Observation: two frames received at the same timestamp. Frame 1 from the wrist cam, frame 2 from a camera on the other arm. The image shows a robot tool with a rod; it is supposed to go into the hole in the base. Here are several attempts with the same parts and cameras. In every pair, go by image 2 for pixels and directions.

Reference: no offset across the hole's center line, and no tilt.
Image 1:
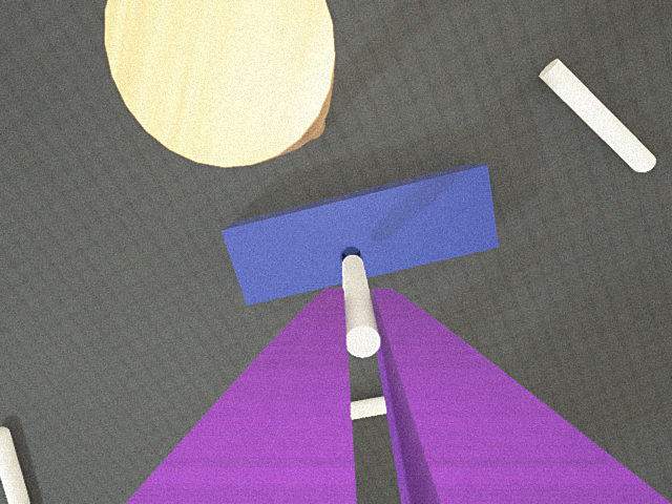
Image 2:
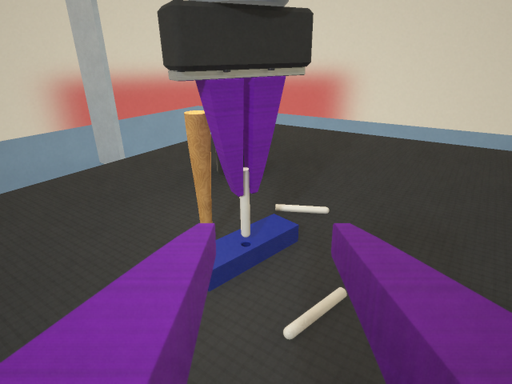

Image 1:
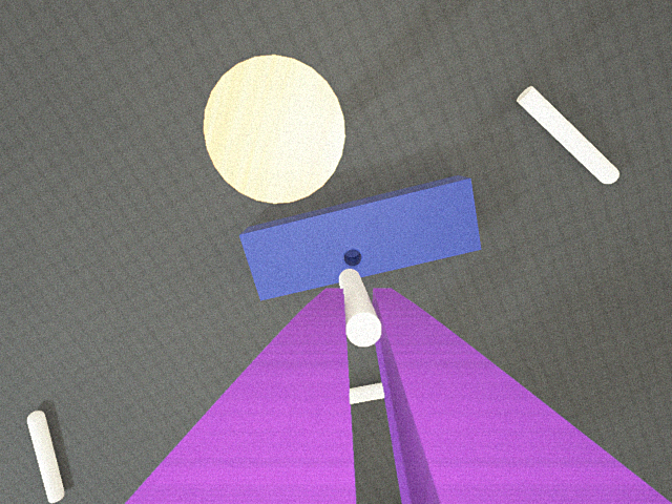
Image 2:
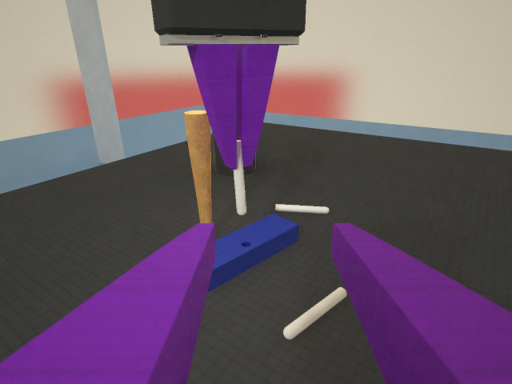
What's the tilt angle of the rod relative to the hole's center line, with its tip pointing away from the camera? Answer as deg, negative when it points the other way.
-8
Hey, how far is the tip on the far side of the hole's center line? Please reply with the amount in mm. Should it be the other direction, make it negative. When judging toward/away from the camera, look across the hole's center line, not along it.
-0.5
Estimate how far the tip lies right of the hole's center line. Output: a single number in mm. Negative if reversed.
-2.8
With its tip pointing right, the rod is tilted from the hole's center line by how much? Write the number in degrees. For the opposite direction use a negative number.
+2
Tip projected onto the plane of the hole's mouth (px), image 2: (243, 244)
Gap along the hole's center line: 28.9 mm

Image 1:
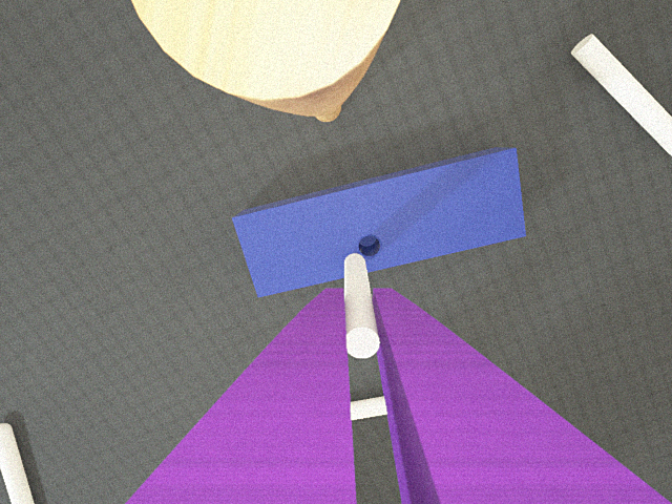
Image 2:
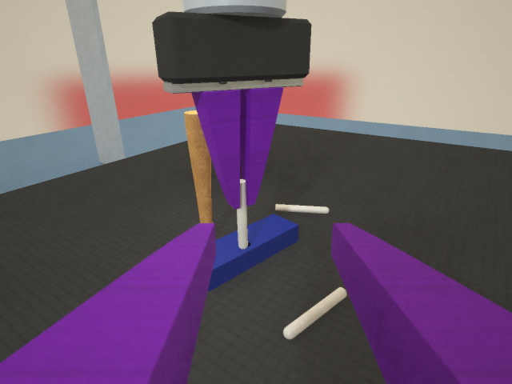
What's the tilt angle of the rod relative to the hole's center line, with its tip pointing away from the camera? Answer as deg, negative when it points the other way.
+1
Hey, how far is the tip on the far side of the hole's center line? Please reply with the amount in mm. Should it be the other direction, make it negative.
-7.8
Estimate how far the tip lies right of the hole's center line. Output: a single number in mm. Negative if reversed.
-2.6
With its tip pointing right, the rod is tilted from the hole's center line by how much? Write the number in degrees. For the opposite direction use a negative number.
0
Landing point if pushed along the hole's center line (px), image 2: (243, 248)
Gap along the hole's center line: 0.2 mm

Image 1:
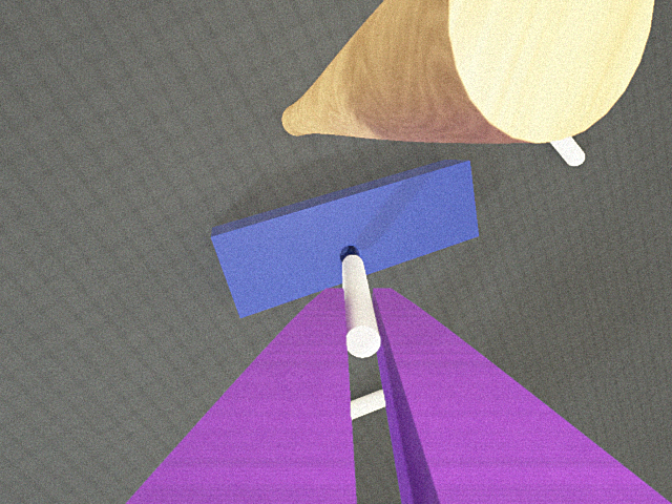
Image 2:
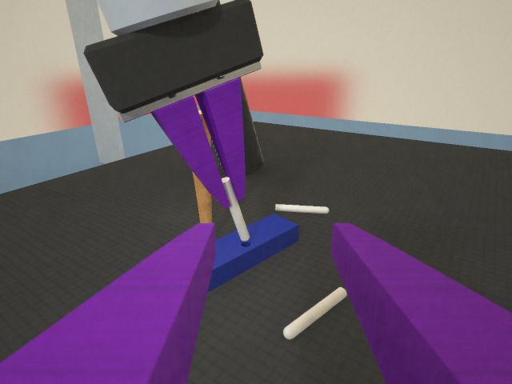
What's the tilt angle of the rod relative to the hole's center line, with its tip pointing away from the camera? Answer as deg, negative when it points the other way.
+8
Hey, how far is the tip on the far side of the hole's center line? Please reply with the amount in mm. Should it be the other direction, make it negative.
-1.5
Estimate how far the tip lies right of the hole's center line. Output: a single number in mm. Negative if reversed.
0.0
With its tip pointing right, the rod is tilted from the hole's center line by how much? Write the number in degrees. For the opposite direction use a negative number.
+14
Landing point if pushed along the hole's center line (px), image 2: (246, 244)
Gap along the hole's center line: 4.6 mm

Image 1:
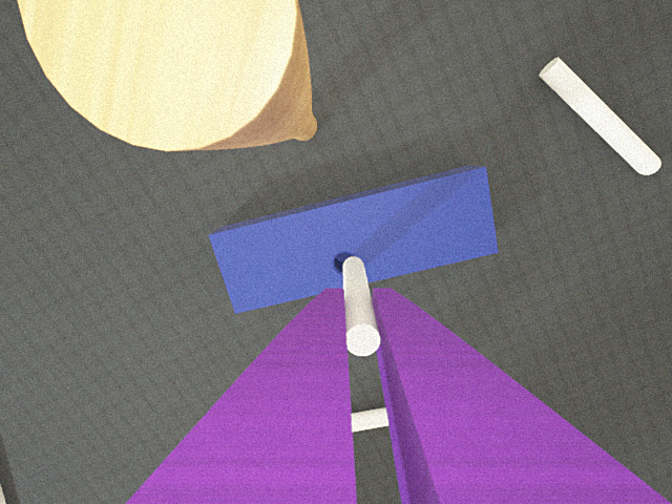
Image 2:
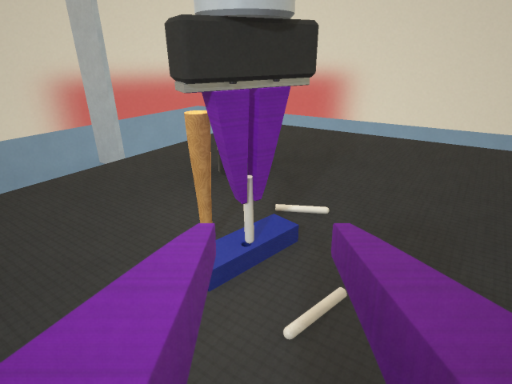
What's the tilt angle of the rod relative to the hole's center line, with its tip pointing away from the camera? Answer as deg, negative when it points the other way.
0
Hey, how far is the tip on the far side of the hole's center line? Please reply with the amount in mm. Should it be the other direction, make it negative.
+1.1
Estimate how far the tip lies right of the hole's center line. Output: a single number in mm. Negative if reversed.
+3.1
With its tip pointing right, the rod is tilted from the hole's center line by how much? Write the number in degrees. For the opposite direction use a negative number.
0
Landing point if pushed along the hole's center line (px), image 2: (249, 242)
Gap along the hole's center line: 0.2 mm
